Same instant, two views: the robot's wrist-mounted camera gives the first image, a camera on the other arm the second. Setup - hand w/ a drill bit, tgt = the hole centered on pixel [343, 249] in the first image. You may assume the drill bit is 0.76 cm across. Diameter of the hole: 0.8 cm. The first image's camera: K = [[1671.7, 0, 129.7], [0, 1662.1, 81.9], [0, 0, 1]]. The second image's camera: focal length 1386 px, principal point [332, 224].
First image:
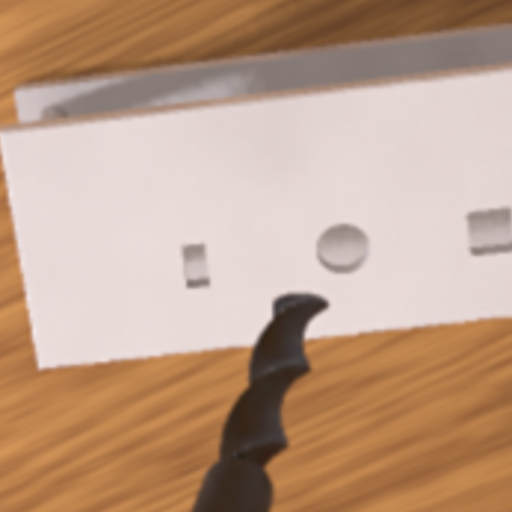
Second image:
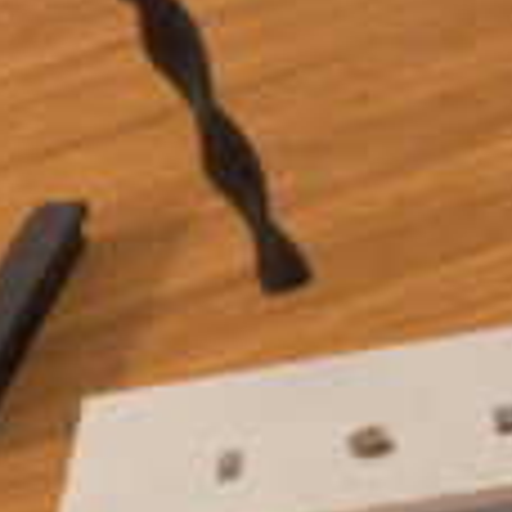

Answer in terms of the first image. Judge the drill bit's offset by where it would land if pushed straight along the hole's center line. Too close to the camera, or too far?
Too close.
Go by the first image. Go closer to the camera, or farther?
Farther.
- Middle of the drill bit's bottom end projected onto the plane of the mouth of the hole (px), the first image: [290, 230]
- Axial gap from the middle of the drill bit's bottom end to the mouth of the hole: 26.8 mm
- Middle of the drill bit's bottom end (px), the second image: [289, 286]
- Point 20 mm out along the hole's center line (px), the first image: [355, 303]
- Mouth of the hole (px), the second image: [373, 442]
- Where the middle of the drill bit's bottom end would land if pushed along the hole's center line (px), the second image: [324, 434]
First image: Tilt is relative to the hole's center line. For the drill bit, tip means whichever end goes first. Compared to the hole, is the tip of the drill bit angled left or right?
Right.
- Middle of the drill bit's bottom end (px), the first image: [300, 304]
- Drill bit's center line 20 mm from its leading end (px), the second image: [233, 169]
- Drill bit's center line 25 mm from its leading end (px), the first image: [271, 390]
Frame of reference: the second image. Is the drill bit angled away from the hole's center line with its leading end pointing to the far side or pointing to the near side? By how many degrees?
2 degrees to the near side
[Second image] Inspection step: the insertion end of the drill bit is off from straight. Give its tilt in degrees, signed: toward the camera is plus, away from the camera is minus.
2°
